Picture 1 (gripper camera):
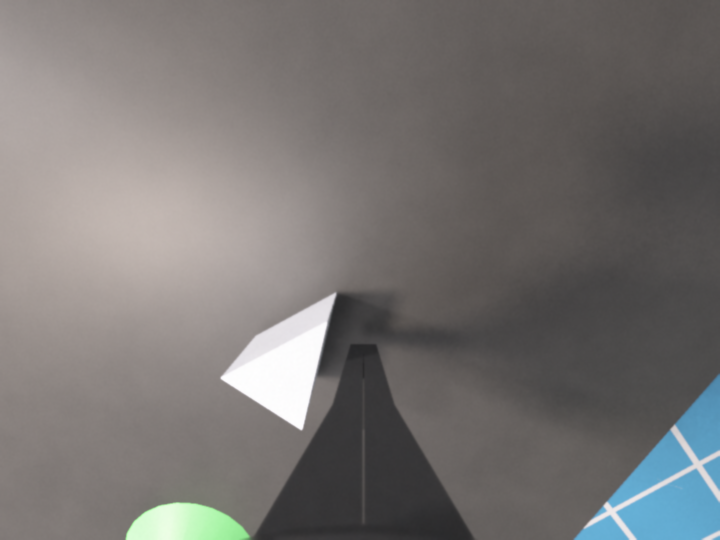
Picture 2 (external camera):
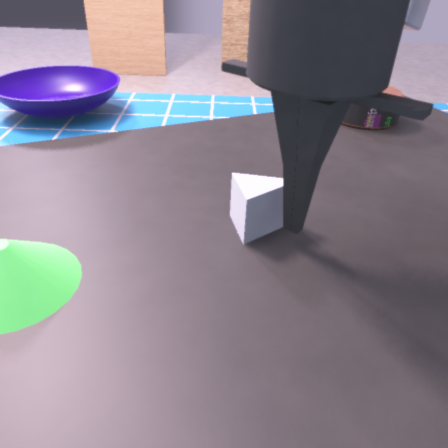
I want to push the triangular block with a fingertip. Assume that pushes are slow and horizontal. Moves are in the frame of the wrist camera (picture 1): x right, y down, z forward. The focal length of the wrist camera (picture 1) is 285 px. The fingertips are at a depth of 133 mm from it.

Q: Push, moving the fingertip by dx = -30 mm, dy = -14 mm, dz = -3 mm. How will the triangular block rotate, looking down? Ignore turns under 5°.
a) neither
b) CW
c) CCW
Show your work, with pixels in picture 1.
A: The push goes from (363, 348) to (298, 319).
In picture 1, it goes mostly left.
The center of mass is at (294, 354). Projected to the push's height, it's at (297, 347).
The push's line passes above the center of mass.
Pushing left, above the center of mass, turns it counterclockwise.
Answer: c

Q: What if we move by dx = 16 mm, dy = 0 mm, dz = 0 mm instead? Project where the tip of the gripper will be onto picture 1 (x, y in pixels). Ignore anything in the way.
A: (398, 348)

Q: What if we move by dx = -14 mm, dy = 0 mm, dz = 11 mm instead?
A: (334, 342)

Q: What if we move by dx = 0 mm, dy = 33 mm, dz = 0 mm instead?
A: (363, 418)
